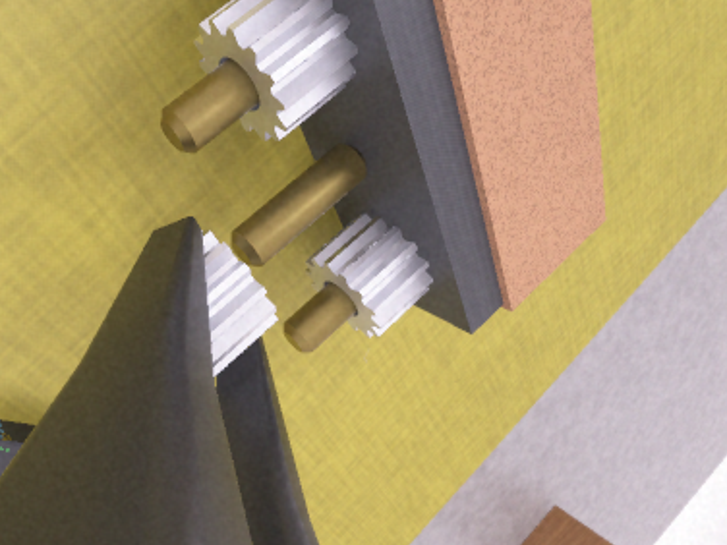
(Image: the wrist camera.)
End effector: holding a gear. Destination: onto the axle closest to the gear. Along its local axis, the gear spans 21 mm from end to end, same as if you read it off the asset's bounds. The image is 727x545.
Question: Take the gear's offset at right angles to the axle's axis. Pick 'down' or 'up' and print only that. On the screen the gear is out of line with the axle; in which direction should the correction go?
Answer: up
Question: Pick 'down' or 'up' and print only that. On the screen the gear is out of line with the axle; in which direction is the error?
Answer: down
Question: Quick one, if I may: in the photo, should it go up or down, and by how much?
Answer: Up, 2.8 mm
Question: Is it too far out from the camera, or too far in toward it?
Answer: Too far in toward the camera, 3.8 mm.
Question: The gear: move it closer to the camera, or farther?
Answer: Farther
